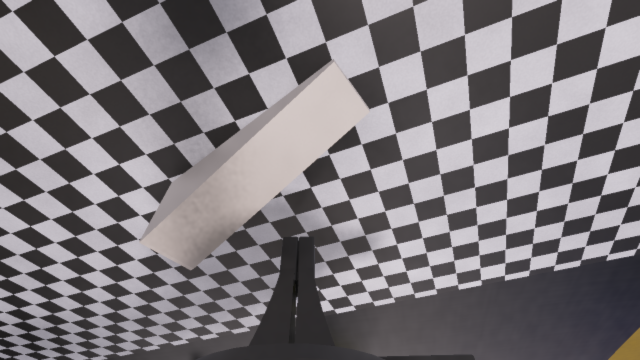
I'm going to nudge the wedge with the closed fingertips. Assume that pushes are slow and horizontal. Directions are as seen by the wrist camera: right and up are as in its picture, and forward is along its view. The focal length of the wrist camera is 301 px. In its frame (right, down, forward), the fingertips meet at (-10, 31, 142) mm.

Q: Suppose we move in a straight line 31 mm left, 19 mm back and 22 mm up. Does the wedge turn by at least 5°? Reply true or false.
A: true

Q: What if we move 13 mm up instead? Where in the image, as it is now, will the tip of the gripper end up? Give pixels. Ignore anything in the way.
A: (299, 217)

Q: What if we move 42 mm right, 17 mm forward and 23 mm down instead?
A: (380, 281)

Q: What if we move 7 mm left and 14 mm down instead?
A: (284, 274)
